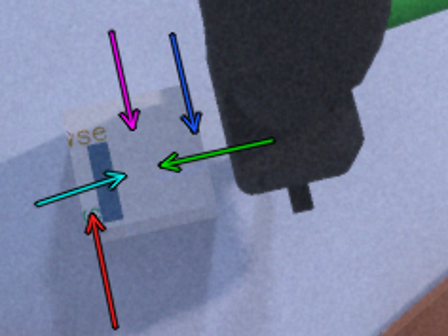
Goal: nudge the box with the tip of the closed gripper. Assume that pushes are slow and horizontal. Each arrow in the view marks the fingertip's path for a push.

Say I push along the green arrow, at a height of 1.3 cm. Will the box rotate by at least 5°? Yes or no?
No
